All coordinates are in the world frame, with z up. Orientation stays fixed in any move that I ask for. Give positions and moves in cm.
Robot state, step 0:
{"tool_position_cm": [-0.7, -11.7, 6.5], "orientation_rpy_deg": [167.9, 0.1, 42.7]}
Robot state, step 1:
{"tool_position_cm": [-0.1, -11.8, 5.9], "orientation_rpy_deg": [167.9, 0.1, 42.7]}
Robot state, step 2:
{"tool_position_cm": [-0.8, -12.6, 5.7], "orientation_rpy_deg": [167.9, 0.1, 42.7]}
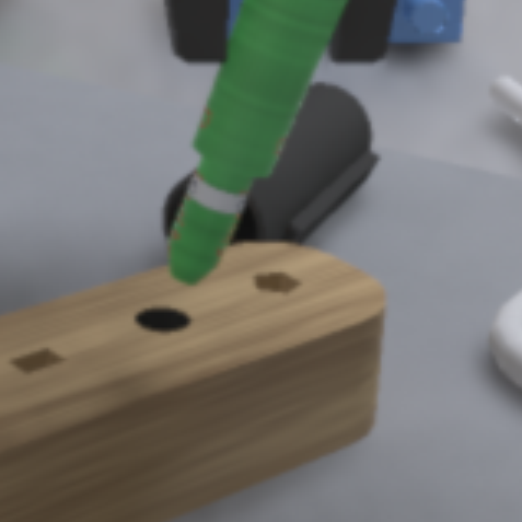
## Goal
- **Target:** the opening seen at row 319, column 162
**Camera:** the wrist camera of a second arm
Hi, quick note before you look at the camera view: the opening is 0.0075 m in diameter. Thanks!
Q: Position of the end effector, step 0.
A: [-0.7, -11.7, 6.5]

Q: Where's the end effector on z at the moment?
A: 5.7 cm

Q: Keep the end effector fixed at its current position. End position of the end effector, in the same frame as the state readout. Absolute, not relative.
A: [-0.8, -12.6, 5.7]

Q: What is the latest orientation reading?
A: [167.9, 0.1, 42.7]

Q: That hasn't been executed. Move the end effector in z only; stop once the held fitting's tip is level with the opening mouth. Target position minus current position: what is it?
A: [0.0, 0.0, -1.1]
